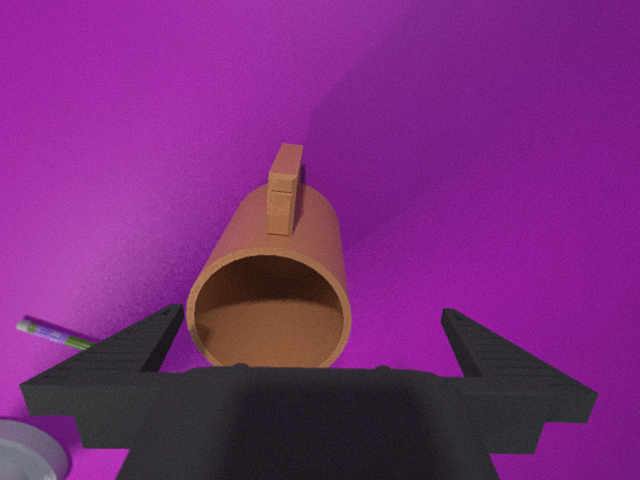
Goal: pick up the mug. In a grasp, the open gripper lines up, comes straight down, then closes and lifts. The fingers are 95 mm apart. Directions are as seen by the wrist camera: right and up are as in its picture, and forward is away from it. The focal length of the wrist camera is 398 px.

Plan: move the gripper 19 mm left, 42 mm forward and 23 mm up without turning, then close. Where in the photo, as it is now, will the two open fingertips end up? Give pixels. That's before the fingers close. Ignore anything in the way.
(174, 247) and (375, 251)

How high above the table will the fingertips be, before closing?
82 mm

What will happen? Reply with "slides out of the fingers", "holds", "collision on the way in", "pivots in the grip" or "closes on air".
holds
